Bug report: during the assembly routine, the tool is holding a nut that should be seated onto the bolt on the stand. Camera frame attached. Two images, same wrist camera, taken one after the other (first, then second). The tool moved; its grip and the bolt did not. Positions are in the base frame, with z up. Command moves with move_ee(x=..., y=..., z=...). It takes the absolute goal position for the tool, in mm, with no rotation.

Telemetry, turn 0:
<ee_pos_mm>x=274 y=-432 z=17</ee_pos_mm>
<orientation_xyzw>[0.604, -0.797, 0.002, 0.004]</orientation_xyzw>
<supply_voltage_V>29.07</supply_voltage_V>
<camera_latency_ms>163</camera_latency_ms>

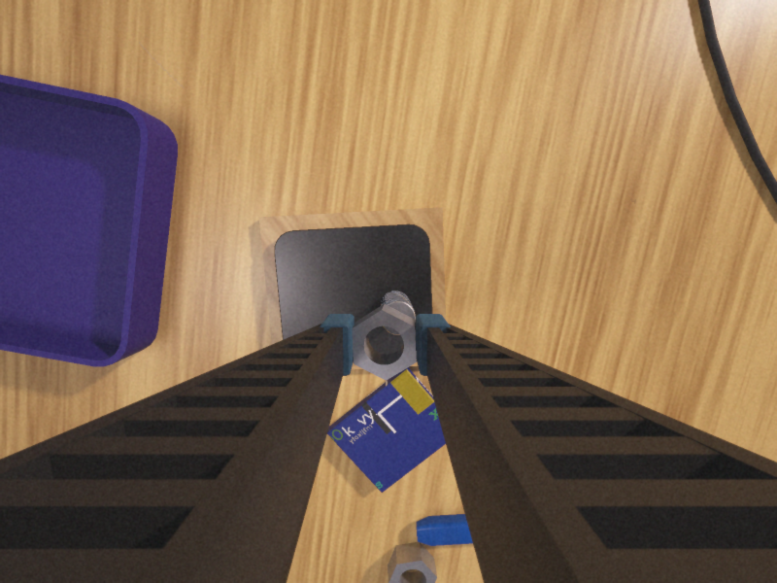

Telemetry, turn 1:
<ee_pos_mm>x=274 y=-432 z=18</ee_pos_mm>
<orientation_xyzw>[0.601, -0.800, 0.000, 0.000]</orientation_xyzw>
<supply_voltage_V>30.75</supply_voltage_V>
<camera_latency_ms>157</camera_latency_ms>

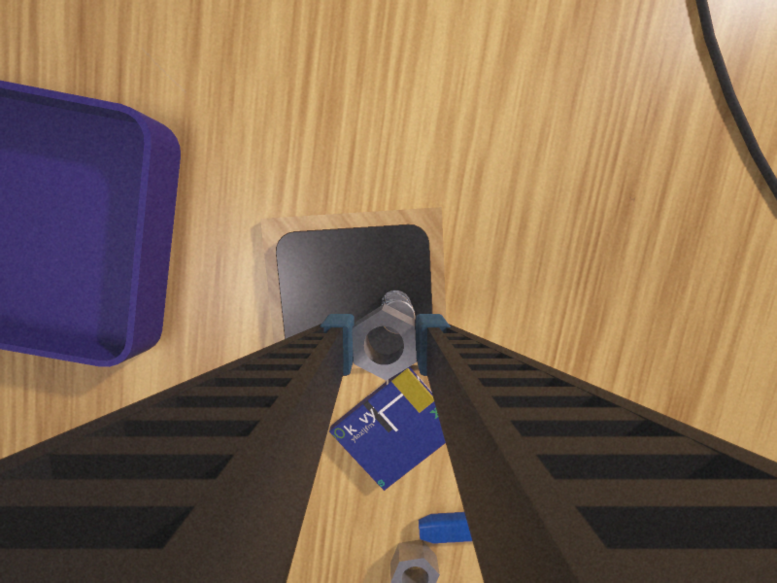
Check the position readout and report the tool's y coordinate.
-432
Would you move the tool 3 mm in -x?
move_ee(x=271, y=-432, z=18)
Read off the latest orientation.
[0.601, -0.800, 0.000, 0.000]
